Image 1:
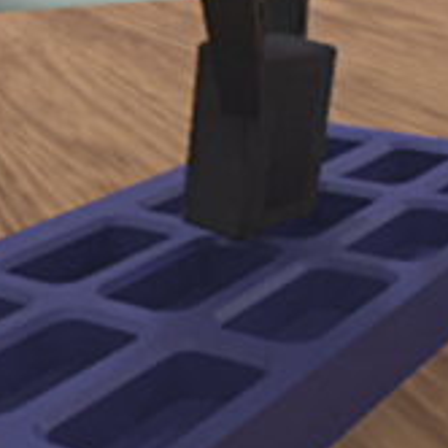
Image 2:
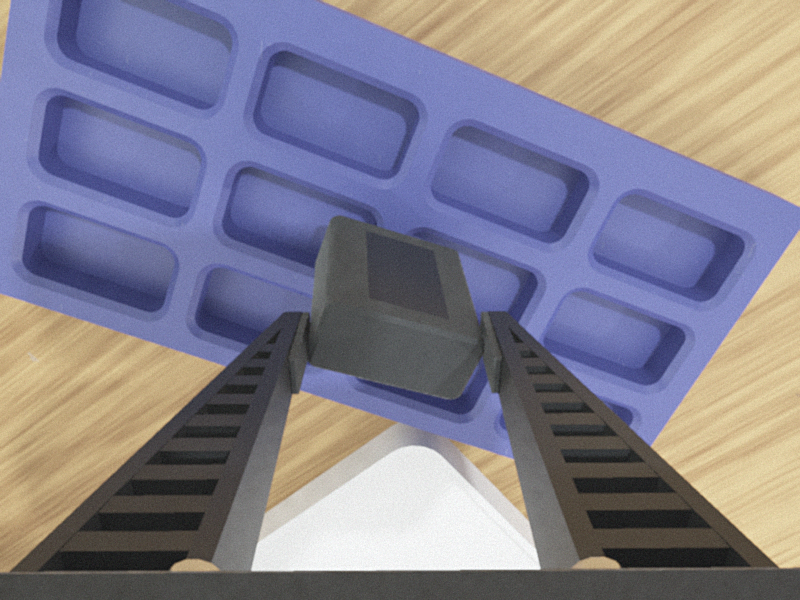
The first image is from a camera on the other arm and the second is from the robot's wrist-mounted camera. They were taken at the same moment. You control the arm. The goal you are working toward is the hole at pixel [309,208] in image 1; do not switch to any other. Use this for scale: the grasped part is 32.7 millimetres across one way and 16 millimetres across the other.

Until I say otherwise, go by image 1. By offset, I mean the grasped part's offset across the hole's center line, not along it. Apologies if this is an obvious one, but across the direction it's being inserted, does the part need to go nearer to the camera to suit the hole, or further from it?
further
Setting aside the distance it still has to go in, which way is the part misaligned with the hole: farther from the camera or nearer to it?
Nearer
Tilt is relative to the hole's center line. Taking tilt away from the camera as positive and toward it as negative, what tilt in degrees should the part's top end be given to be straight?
-2°
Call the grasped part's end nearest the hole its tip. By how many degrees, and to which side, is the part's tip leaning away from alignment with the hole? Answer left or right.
9 degrees, left
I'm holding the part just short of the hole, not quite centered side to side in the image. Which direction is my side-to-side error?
Leftward.
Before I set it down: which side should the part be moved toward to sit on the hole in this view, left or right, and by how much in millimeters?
Right, 13.6 millimeters
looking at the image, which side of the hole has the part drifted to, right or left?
left
